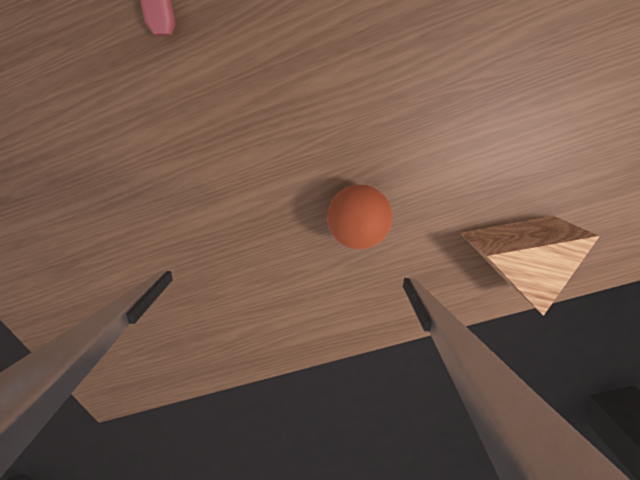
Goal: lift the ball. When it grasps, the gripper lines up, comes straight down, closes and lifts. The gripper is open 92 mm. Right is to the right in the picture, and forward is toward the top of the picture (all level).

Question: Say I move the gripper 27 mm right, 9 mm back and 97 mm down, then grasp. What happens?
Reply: It's held firmly, and lifts cleanly.

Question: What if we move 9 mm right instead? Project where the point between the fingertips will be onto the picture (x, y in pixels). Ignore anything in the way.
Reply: [310, 278]

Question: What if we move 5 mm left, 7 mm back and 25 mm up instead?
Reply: [266, 334]
